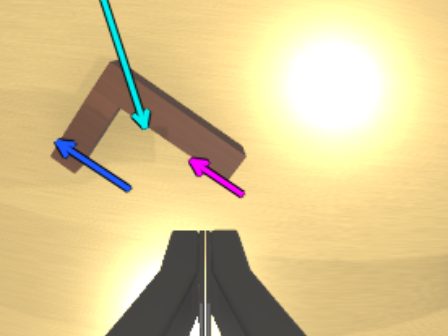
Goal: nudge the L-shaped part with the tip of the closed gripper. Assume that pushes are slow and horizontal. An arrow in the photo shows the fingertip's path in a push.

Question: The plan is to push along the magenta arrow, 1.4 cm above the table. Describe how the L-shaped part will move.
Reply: It slides along with almost no turn.
